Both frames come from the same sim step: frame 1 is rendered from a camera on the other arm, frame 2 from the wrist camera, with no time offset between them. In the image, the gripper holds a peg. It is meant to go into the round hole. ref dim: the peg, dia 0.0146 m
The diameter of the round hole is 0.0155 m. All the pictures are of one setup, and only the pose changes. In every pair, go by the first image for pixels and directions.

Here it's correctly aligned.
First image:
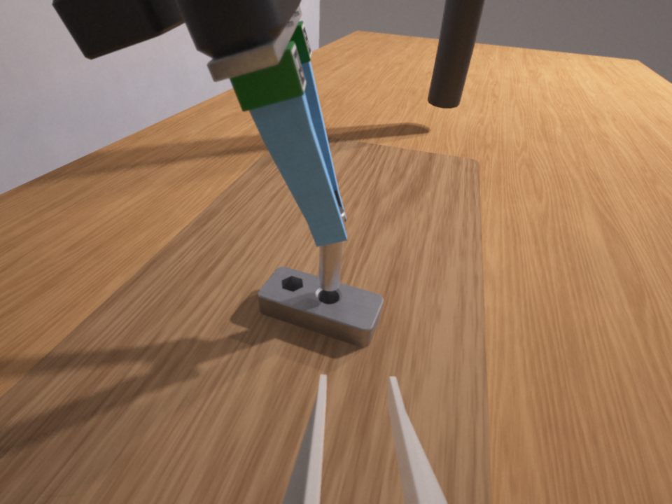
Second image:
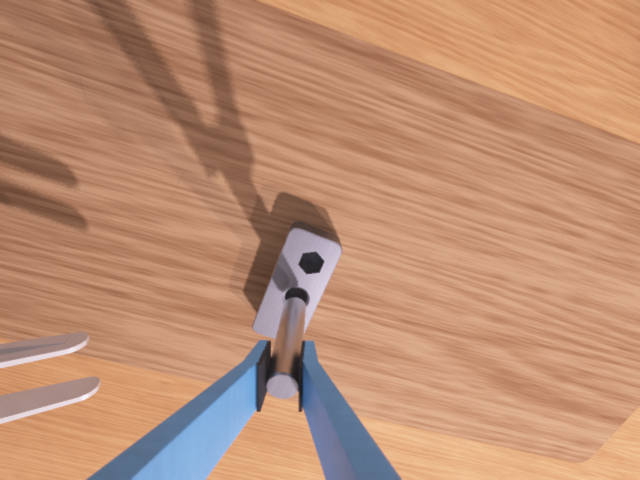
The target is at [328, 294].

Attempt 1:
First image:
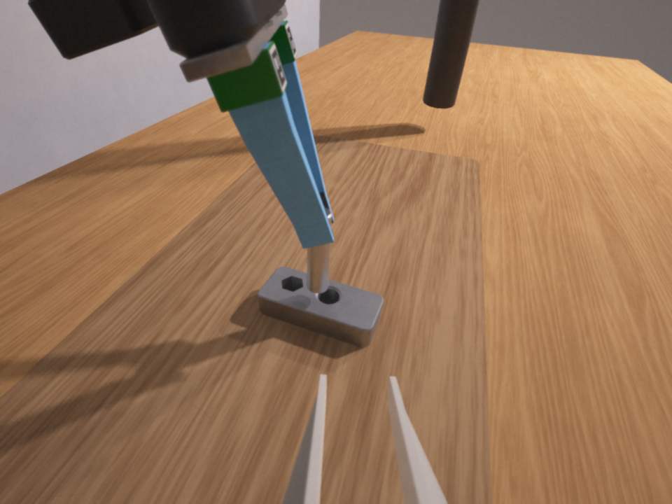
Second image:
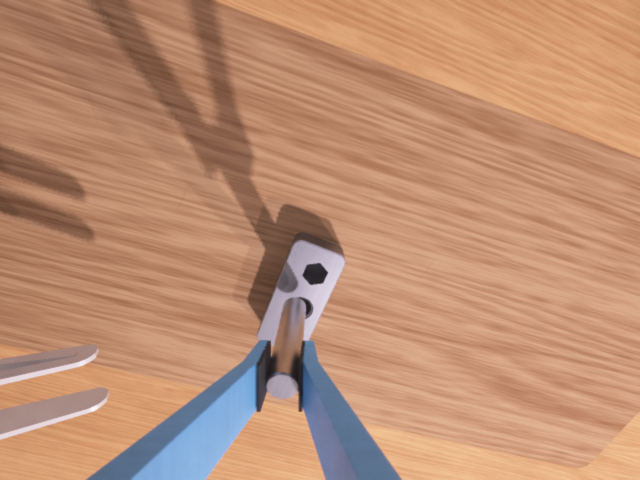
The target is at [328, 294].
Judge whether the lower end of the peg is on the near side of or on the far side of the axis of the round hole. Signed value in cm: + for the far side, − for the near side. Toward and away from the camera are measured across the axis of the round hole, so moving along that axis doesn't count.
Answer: -0.3

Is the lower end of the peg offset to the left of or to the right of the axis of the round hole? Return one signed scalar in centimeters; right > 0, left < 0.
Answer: -0.8

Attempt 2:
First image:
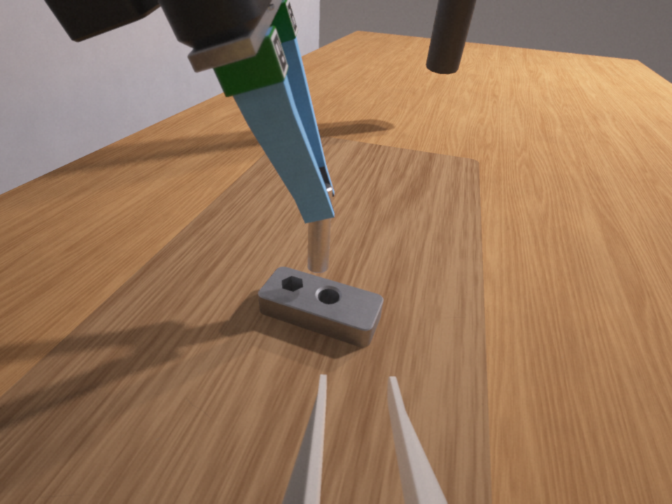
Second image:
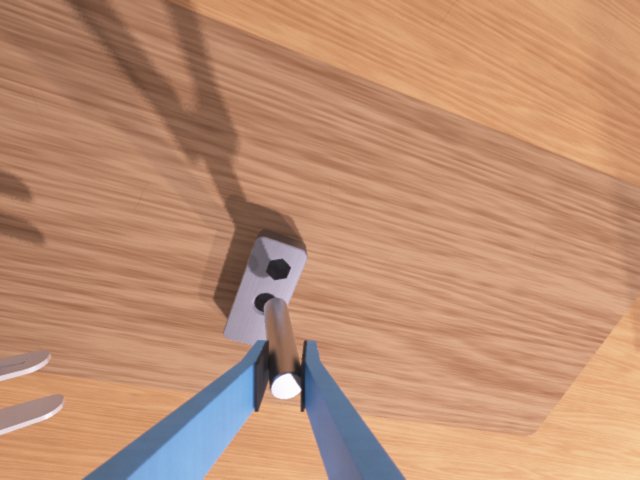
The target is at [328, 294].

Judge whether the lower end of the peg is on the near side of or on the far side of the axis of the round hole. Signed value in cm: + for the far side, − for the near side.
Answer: +0.9

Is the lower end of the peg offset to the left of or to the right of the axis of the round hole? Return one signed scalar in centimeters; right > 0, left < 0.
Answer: -0.8

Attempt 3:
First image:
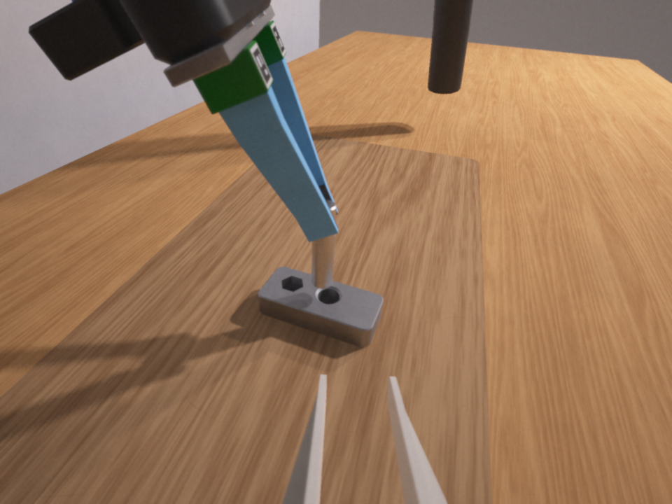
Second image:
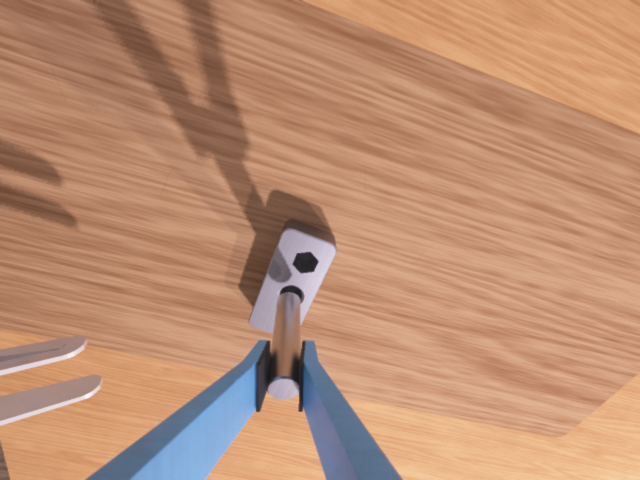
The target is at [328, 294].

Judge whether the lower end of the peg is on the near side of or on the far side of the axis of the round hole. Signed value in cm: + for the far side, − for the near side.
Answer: 0.0

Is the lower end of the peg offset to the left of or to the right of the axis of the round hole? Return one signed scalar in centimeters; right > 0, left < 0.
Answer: -0.5
